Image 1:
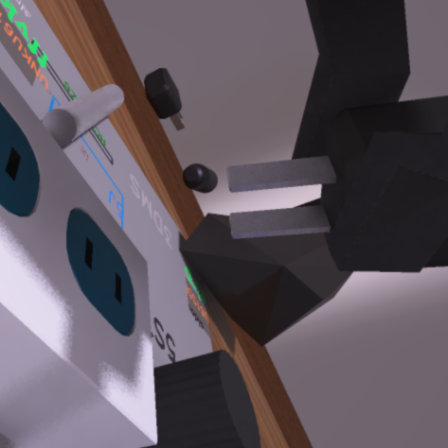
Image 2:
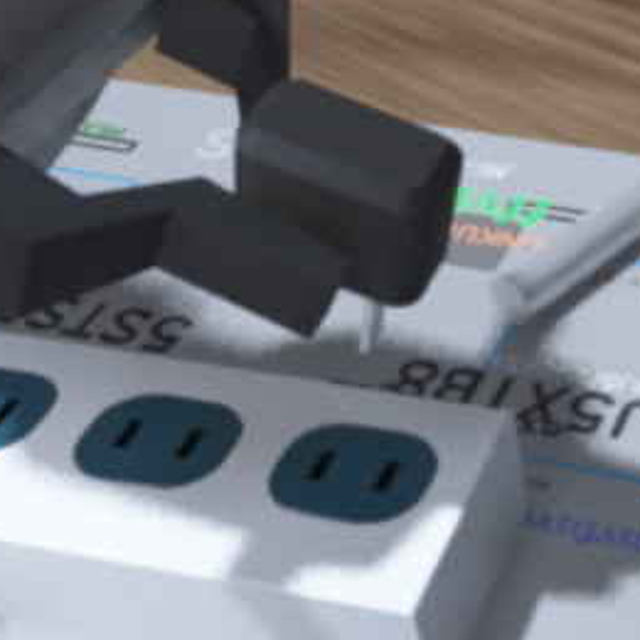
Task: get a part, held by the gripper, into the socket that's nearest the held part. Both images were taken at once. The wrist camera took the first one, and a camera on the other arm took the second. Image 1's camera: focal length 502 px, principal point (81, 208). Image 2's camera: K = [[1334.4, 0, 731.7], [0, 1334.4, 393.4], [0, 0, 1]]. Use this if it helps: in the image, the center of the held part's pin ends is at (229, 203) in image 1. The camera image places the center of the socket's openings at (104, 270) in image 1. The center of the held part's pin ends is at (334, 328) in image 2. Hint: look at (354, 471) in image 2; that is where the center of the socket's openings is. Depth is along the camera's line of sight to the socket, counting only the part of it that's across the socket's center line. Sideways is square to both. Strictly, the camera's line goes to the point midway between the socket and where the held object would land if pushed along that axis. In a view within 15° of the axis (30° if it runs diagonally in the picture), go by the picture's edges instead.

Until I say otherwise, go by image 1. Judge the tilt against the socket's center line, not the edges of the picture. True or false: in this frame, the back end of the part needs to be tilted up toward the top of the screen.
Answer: True
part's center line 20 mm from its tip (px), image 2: (342, 247)
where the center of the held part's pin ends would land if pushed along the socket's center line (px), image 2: (368, 447)
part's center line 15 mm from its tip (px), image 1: (308, 196)
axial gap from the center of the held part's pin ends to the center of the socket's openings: 29.0 mm
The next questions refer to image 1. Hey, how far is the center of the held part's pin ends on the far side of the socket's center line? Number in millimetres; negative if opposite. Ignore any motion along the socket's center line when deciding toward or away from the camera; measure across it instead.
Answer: 4.4
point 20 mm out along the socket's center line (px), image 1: (190, 239)
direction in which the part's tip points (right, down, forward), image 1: [-0.97, 0.09, 0.24]
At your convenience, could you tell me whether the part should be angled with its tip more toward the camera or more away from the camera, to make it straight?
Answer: Away
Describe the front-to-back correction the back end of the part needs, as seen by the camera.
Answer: Leaning toward the camera
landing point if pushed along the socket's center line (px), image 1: (104, 250)
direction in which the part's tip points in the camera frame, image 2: [-0.29, 0.60, 0.75]
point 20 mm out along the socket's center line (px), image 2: (330, 390)
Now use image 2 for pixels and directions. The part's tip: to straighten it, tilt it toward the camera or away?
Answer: Toward, by 14.0°.
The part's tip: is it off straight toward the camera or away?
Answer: Away, by 14.0°.
